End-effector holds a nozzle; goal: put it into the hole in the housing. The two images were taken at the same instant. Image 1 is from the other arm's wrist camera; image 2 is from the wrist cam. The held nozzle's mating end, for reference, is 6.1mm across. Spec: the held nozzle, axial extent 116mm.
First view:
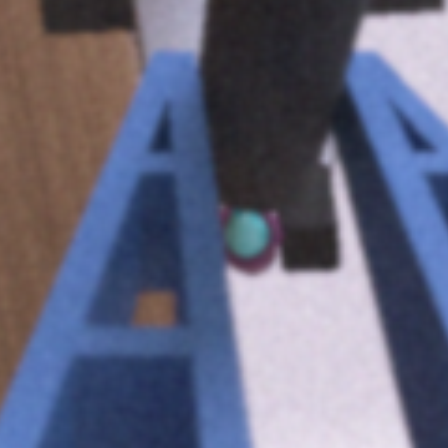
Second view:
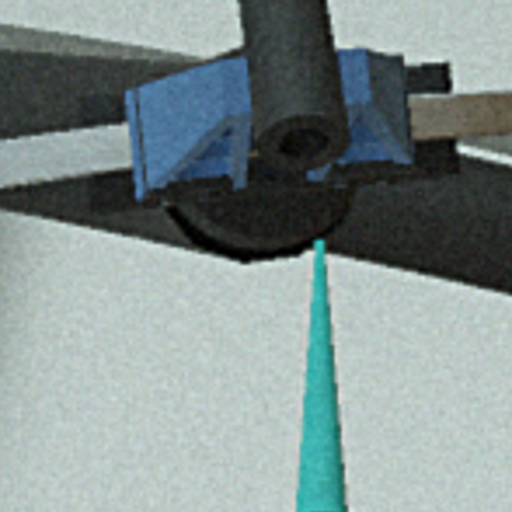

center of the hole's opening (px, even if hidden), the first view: (254, 153)
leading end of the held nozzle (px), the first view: (239, 213)
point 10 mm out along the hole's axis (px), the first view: (246, 193)
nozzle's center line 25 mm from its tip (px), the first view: (243, 224)
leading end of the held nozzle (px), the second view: (319, 243)
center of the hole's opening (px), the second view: (303, 143)
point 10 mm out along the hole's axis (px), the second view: (312, 200)
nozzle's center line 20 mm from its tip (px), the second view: (320, 338)
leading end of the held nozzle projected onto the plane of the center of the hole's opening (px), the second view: (304, 138)
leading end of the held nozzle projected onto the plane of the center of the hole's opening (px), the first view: (253, 142)

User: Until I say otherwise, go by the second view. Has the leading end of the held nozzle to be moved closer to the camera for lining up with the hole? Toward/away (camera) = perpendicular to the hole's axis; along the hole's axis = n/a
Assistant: no

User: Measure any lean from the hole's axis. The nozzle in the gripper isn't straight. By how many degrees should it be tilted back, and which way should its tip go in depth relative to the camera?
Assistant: 19.9°, tip toward the camera

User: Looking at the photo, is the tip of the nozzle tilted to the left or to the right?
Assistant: To the right.

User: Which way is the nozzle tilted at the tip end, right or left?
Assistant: Right
